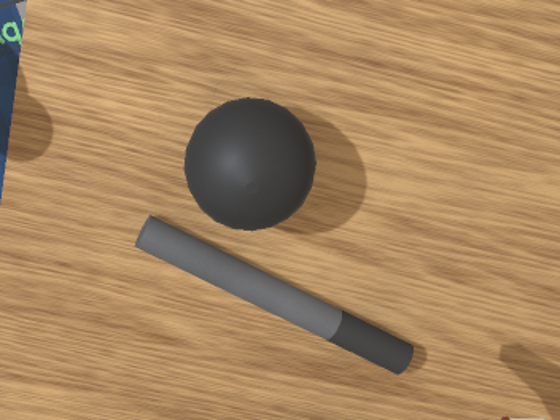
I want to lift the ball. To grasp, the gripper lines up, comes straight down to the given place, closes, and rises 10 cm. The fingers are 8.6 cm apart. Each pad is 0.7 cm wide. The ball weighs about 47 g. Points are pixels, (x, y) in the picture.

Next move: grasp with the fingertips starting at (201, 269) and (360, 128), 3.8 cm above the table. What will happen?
It slips out of the fingers as they lift.
